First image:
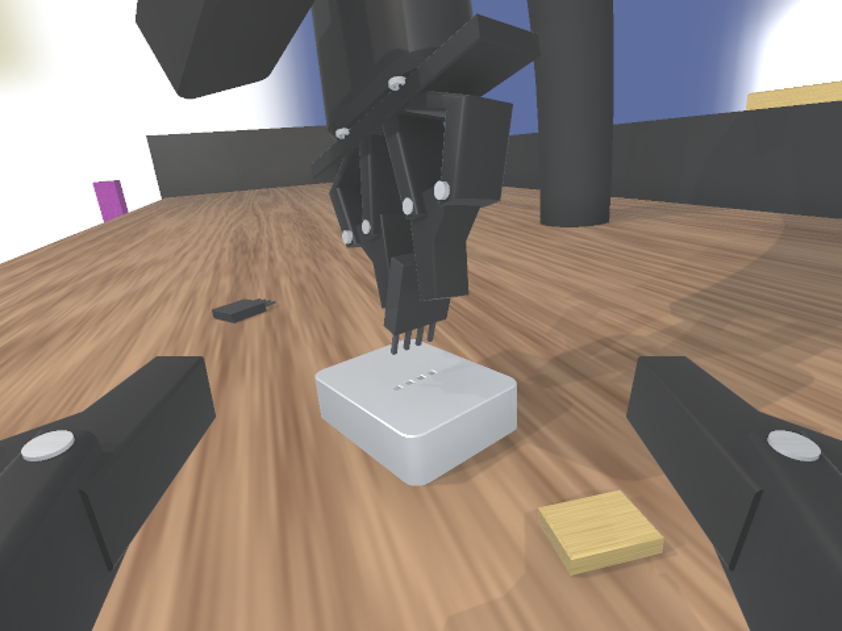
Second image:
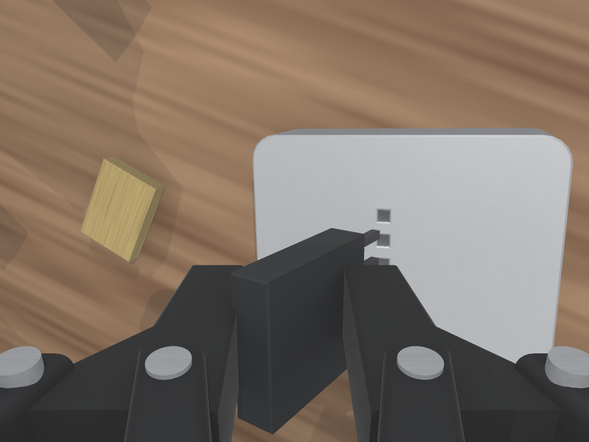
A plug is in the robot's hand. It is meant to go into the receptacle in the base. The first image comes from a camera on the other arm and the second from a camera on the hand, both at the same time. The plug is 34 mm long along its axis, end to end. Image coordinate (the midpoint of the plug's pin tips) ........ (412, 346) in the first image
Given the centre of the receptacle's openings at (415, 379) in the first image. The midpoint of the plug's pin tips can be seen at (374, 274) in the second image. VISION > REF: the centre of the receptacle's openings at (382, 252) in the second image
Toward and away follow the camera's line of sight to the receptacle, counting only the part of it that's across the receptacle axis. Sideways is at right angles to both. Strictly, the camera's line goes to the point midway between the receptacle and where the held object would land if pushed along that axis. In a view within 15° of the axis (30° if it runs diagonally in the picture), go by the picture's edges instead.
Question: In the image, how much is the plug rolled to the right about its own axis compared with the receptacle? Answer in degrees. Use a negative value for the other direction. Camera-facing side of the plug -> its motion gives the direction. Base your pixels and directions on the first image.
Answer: -1

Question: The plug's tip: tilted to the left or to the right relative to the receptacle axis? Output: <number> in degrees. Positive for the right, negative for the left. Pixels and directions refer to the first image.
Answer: -11

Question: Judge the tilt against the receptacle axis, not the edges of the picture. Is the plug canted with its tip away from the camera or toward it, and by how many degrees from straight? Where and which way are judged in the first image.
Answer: Tip away from the camera, 14°

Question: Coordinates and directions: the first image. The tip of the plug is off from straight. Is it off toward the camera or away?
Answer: away

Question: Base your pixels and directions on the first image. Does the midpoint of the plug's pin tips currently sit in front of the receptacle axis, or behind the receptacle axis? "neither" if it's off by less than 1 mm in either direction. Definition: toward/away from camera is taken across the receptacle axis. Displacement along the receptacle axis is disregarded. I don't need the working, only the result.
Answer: neither

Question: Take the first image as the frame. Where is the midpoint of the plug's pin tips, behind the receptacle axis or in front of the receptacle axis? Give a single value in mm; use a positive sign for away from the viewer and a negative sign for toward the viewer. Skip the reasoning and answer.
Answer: 0
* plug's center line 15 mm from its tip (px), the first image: (417, 309)
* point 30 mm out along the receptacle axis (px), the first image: (407, 296)
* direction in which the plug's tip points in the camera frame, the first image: [-0.13, 0.83, 0.54]
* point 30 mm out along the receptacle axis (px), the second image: (353, 313)
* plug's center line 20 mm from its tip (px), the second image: (313, 314)
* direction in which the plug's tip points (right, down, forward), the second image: [0.58, -0.22, 0.78]
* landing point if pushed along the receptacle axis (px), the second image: (384, 254)
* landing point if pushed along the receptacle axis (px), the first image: (415, 379)
